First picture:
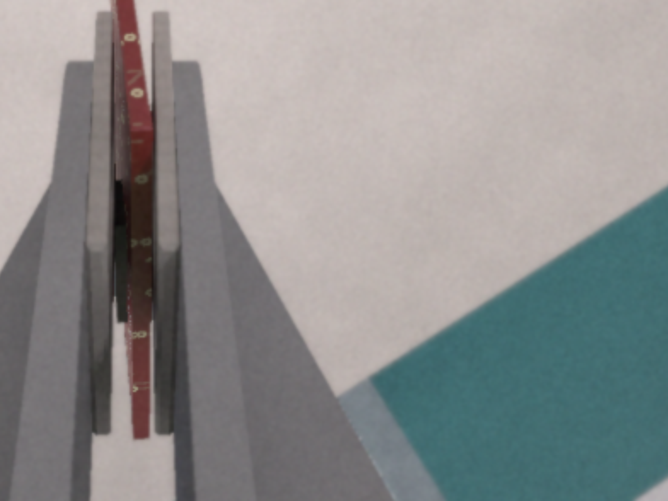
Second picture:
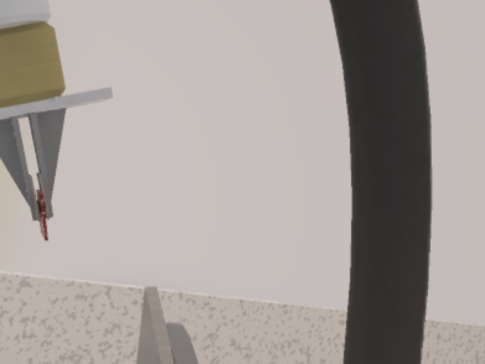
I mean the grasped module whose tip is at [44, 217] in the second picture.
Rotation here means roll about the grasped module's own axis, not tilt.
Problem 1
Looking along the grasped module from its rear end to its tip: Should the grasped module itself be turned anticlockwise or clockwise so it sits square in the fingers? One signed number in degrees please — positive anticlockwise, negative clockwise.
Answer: -5
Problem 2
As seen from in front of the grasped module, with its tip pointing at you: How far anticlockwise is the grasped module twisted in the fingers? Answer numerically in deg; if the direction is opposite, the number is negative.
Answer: -5
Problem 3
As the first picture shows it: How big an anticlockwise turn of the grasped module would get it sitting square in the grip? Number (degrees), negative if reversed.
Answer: -5
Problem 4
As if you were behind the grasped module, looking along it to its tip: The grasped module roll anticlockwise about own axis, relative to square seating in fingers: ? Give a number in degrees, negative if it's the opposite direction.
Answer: 5
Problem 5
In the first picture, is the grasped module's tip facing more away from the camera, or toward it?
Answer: away
